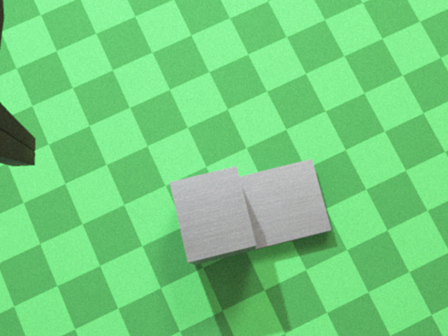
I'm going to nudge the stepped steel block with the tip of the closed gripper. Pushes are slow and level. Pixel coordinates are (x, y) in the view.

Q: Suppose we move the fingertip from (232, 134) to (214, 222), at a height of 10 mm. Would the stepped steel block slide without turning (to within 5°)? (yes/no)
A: no
